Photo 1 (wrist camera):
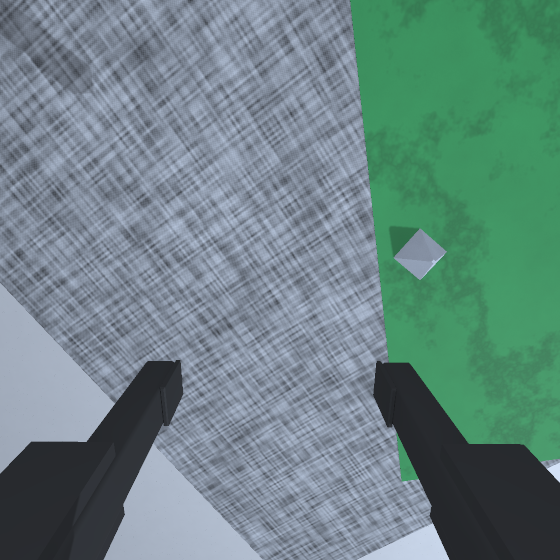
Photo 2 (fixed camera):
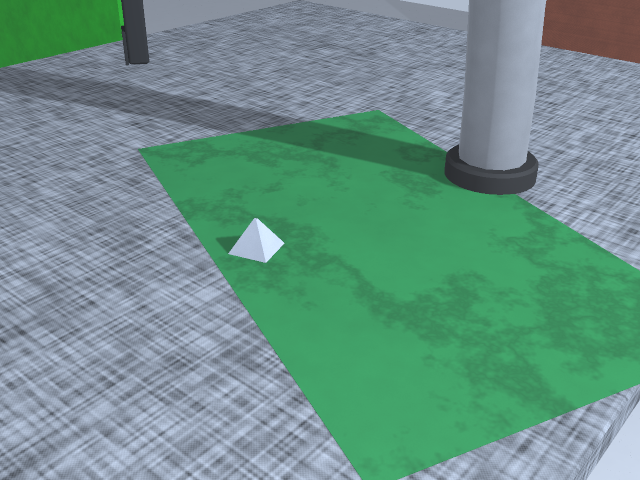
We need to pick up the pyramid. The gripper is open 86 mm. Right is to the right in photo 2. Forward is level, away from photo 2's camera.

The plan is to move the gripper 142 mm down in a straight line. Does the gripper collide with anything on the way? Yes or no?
No
